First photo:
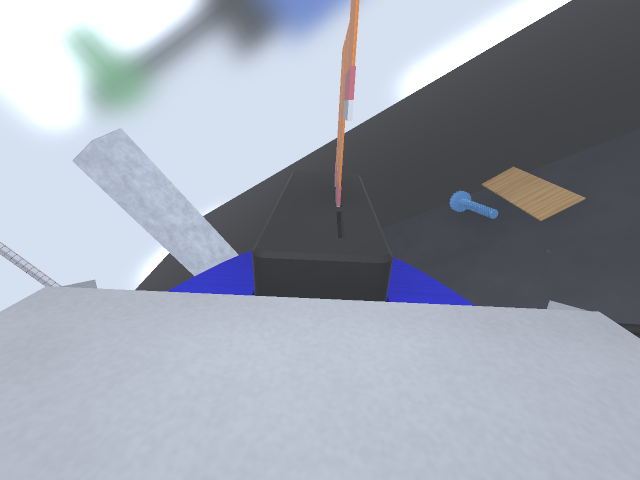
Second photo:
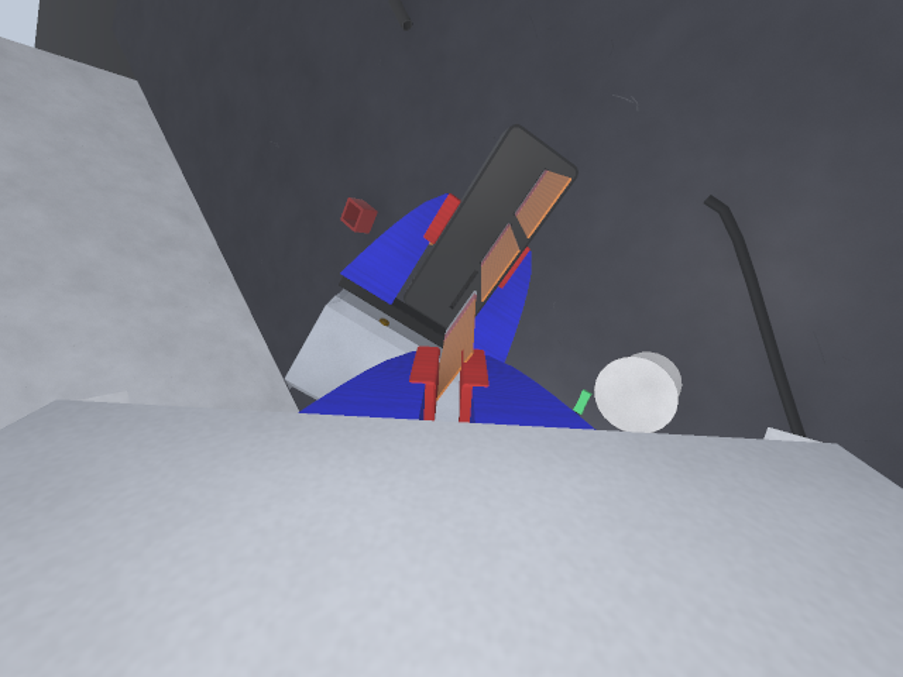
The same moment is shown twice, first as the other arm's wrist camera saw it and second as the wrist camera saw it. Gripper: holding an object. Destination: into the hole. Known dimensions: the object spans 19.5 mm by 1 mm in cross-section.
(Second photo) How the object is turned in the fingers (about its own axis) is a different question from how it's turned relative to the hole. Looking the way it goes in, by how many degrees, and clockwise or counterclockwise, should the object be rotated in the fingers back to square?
It should be rotated 30° counterclockwise back to square.
